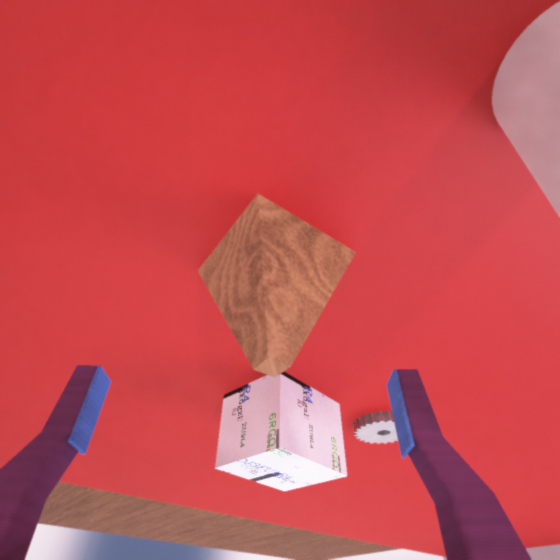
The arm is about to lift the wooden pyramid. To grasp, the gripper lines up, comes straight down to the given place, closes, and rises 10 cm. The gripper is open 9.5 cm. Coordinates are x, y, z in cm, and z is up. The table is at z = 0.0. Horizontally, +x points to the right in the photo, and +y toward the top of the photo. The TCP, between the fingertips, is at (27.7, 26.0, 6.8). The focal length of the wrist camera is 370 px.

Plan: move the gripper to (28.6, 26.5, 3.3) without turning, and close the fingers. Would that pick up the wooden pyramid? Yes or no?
No

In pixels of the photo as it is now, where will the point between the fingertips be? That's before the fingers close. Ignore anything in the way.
(276, 289)

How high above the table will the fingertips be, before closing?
3.3 cm

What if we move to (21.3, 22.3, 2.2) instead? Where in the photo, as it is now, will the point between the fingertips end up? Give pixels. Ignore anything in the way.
(129, 329)

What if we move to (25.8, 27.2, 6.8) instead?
(186, 355)
